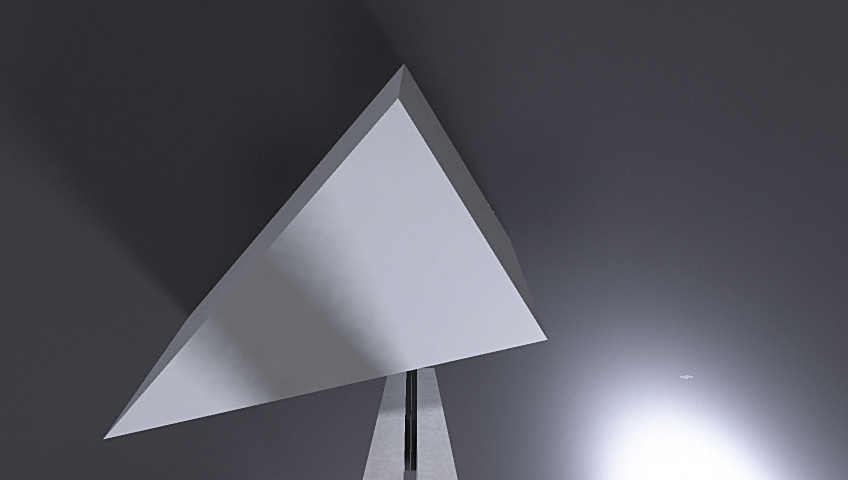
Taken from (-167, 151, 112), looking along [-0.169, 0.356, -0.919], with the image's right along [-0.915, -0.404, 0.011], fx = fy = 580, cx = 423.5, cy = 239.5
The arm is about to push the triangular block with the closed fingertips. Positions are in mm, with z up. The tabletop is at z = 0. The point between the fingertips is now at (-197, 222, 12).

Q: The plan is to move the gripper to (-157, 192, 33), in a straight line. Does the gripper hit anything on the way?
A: Yes
